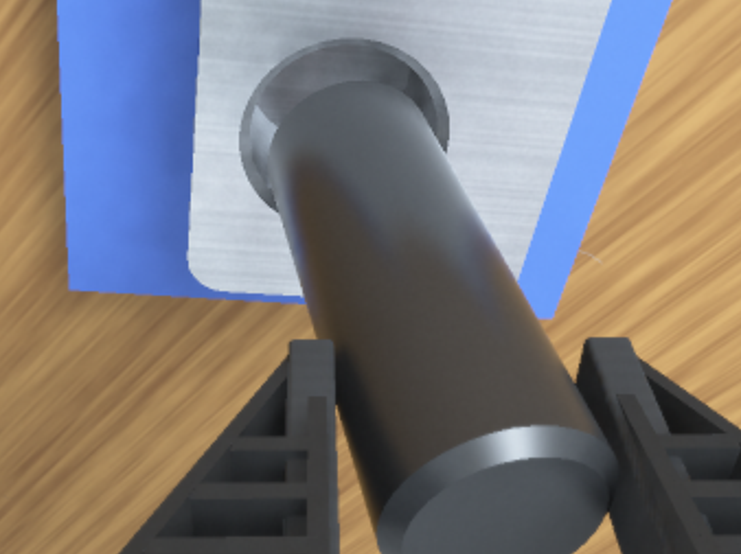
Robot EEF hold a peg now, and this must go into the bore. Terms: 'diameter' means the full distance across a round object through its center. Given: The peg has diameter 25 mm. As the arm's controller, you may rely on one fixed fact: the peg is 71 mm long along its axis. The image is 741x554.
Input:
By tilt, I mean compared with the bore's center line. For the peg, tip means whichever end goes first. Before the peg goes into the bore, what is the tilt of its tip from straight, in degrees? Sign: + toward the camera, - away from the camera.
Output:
+4°
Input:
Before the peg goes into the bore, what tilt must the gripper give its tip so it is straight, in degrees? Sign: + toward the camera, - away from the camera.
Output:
-4°
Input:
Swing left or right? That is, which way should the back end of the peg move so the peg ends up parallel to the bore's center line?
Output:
Left
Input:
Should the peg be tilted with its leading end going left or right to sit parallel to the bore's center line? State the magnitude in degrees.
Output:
Right, 6°
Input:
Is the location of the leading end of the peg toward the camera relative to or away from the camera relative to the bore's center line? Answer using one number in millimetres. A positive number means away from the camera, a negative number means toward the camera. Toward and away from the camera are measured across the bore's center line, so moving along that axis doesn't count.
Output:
0.0
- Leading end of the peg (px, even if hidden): (346, 151)
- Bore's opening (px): (344, 141)
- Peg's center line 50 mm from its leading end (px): (442, 377)
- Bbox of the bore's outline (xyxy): [249, 49, 438, 222]
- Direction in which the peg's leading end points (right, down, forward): [-0.18, -0.68, 0.71]
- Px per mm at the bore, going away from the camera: 5.8
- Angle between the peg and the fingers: 12°
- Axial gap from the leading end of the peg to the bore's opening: 3.0 mm
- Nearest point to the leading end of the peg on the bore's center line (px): (346, 150)
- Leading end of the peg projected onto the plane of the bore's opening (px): (344, 141)
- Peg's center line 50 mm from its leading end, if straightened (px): (392, 366)
